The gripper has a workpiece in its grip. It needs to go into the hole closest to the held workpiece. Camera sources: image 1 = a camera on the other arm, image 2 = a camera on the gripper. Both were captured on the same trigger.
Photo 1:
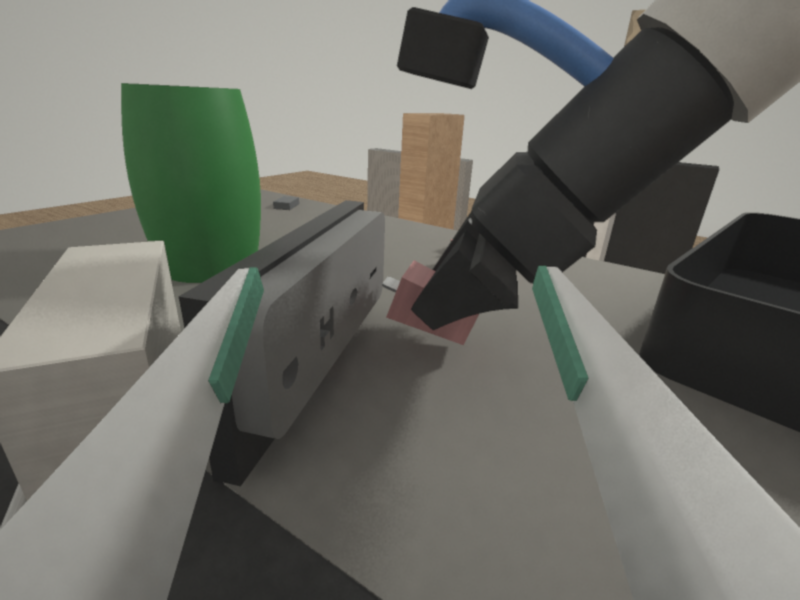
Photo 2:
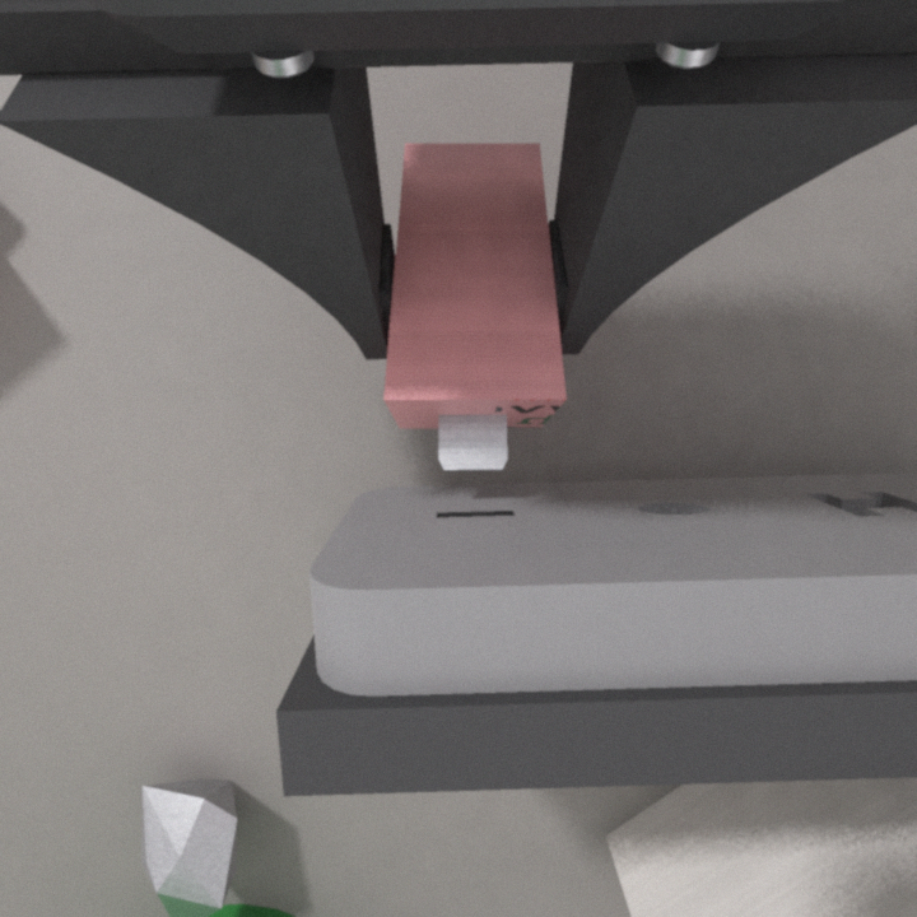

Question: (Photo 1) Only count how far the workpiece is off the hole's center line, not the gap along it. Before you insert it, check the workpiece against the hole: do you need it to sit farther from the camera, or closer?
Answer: Closer
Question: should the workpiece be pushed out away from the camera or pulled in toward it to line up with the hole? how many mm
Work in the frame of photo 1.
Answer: pulled in toward the camera, 1.7 mm
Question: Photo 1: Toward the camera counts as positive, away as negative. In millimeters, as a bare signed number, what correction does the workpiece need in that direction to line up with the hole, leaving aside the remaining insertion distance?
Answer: 1.7
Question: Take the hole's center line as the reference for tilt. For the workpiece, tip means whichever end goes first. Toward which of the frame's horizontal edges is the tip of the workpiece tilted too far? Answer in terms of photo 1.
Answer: Toward the top edge
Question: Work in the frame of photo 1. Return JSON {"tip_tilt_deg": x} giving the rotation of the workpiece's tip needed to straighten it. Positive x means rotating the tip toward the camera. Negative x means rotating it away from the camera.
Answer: {"tip_tilt_deg": -6}
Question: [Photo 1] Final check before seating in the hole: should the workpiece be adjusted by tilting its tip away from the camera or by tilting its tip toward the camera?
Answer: It should be adjusted by tilting its tip 6° away from the camera.
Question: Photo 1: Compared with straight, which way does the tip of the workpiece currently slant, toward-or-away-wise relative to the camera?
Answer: Toward the camera
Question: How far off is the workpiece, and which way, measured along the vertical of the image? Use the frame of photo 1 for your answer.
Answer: 3.7 mm toward the bottom
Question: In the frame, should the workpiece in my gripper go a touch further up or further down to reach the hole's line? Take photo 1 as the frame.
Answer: up
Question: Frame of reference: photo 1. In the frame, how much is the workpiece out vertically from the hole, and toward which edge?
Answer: 3.7 mm, toward the bottom edge
